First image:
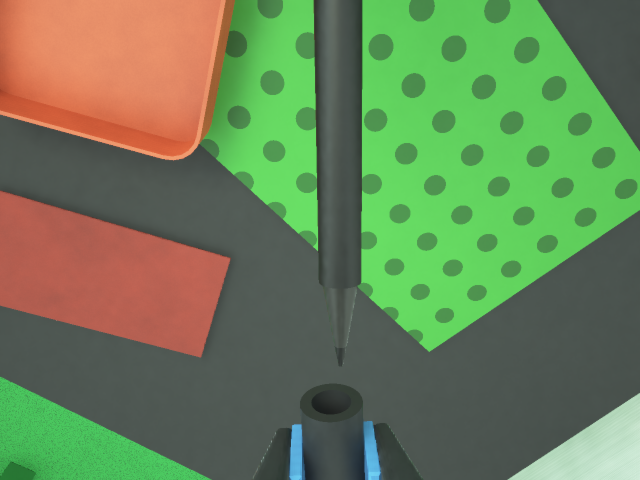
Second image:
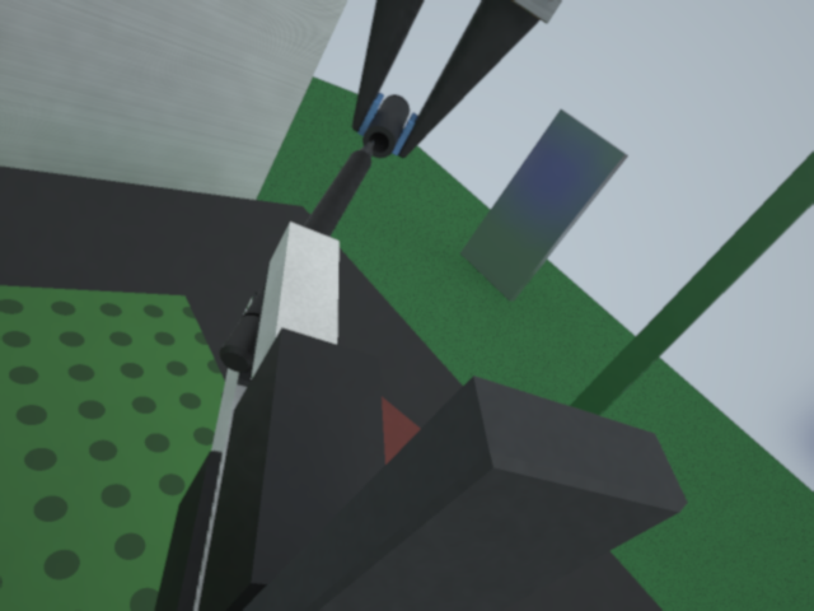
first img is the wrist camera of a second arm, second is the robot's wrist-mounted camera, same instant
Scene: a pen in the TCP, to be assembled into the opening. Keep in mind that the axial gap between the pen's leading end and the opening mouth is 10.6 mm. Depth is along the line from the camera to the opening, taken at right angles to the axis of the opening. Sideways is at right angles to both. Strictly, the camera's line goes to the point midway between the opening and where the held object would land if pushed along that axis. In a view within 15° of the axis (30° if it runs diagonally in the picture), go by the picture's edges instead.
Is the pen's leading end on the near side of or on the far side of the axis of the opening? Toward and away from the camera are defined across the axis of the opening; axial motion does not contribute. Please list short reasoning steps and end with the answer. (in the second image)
The second image: leading end at (373, 141), opening at (378, 142)
The first image: leading end at (340, 365), opening at (331, 401)
Let g be the gap along the axis, d the offset away from the second image's camera, and s the offset to the right in the second image
s ≈ -2.1 mm
In the second image it looks 0.7 mm out along the axis: 0.41 g + 0.91 d + 0.01 s = 0.7
In the first image it looks 6.3 mm out along the axis: 0.81 g + 0.58 d = 6.3
Solving: g = 10.6 mm, d = -4.0 mm
So: near side
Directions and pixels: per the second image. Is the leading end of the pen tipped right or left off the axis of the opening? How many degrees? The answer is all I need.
right, 2 degrees
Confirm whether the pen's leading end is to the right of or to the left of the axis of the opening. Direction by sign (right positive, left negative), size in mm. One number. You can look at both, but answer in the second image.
-2.1
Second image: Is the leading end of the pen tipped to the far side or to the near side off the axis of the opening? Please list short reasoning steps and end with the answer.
If it were straight, the pen would be seen about 24° from end-on
It's seen about 27° from end-on
Its tail end leans 27 - 24 = 3° to the far side, so its leading end points to the near side
So: near side
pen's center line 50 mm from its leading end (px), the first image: (338, 86)
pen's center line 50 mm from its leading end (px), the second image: (330, 209)
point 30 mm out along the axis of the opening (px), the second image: (362, 175)
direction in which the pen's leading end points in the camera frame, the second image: [0.20, -0.62, 0.76]
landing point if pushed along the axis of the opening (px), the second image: (378, 130)
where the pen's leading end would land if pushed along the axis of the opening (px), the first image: (342, 413)
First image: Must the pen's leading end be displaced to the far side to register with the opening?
yes
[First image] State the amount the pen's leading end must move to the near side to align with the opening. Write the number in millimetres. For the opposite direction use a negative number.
-3.9
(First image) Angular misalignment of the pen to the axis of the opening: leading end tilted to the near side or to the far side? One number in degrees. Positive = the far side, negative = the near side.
-3
